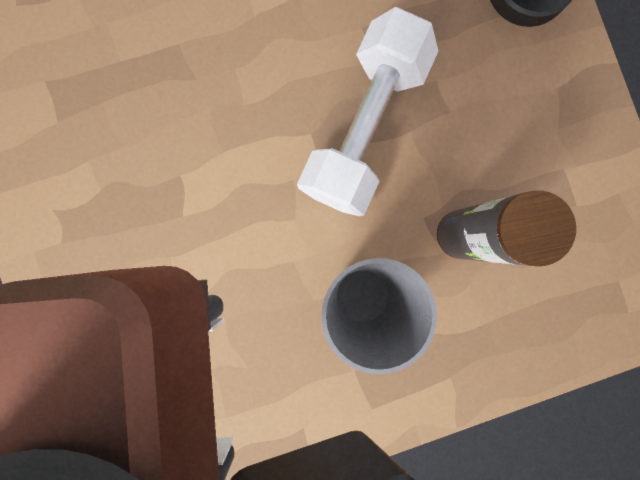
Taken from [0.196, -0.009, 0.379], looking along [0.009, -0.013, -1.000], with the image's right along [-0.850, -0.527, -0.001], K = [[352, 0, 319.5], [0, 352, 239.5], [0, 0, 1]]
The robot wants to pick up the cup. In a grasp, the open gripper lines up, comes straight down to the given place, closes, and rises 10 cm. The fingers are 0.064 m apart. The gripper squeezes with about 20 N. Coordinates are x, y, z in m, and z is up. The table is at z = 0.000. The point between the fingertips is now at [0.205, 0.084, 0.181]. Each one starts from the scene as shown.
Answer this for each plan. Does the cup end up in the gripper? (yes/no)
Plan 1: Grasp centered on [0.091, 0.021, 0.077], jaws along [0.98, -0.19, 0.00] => yes
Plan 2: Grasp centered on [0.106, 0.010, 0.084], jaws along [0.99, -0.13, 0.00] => yes
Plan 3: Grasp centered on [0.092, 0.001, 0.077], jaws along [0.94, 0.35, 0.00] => yes
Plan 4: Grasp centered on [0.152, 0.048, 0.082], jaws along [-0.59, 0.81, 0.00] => no
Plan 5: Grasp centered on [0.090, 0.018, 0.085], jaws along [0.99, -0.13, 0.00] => yes
